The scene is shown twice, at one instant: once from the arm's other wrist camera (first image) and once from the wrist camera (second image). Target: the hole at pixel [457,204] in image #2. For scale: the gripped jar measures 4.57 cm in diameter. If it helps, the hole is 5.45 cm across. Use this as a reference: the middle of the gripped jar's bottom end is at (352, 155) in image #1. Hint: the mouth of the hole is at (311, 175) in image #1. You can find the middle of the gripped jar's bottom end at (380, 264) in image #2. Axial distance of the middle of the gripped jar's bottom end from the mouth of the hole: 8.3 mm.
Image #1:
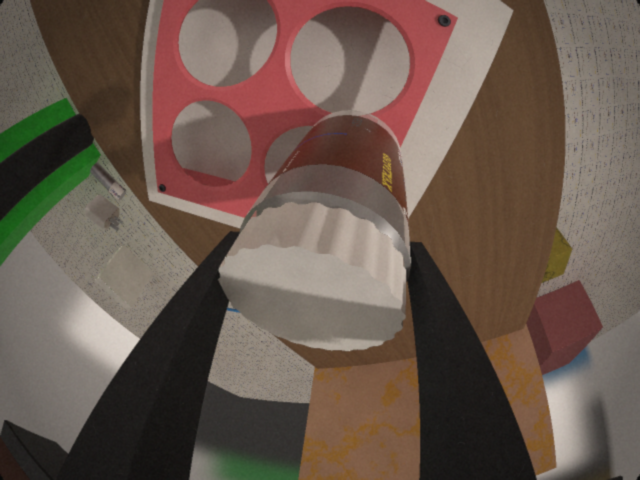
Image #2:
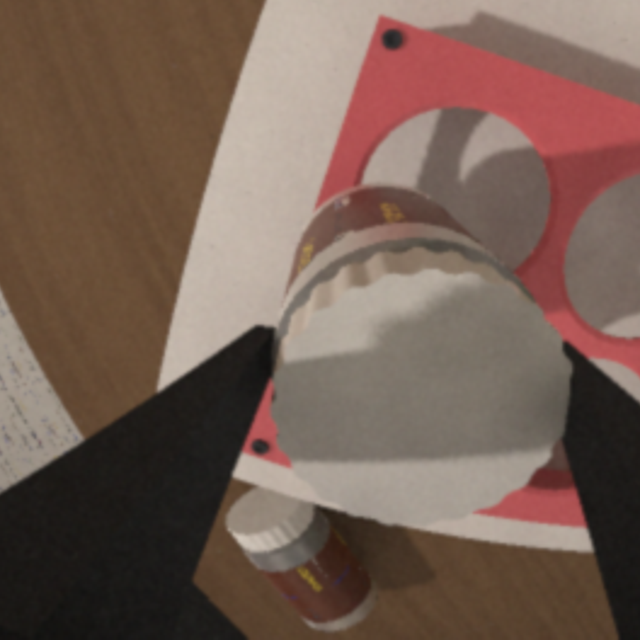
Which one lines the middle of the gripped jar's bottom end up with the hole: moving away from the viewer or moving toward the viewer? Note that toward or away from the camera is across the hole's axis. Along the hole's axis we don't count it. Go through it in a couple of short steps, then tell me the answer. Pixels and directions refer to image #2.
Image #2: leading end at (380, 264), hole at (457, 204)
Image #1: leading end at (352, 155), hole at (311, 175)
Let g be the gap along the axis, d the offset away from image #2's camera, and s the offset to the right in image #2
s ≈ -22.4 mm
In image #2 it looks 7.7 mm out along the axis: 0.23 g + 0.93 d + 0.28 s = 7.7
In image #1 it looks -14.8 mm out along the axis: 0.46 g - 0.81 d + 0.37 s = -14.8
Solving: g = 8.6 mm, d = 12.9 mm
=> Toward
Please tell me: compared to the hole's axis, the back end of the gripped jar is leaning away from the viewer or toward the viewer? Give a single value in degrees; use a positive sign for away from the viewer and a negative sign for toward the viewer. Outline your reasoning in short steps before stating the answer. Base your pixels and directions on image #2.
Leading end at (380, 264)
50 mm back along its center line: (401, 331)
If it were straight, that would be at (371, 344)
The difference has a component of 9.3 px toward the viewer
At about 4.64 px/mm, that's 9.3 / 4.64 = 2.0 mm
Its back end leans asin(2.0 / 50) = 2° that way, so its leading end points away from the viewer
=> -2
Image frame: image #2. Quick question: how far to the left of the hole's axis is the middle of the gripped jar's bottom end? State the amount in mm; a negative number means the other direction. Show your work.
Leading end at (380, 264), hole at (457, 204)
Gap along the axis ≈ 8.3 mm
Pushed straight in, it lands at (381, 255)
Its miss has a component of 80.1 px to the left
Scale that way ≈ 3.57 px/mm
Offset = 80.1 / 3.57 = 22.4 mm
=> 22.4
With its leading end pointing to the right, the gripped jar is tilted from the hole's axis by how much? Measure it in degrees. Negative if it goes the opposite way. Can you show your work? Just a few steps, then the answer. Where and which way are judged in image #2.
Leading end at (380, 264)
50 mm back along its center line: (401, 331)
If it were straight, that would be at (371, 344)
The difference has a component of 30.9 px to the right
At about 5.28 px/mm, that's 30.9 / 5.28 = 5.9 mm
Its back end leans asin(5.9 / 50) = 7° that way, so its leading end points to the left
=> -7
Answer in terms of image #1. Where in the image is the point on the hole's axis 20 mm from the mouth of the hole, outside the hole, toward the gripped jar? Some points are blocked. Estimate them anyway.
(306, 193)
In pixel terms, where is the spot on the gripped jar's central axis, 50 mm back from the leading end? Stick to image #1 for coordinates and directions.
(333, 222)
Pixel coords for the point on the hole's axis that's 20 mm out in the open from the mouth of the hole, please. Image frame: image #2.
(464, 221)
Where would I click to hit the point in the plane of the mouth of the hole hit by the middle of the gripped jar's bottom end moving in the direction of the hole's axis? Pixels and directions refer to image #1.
(352, 149)
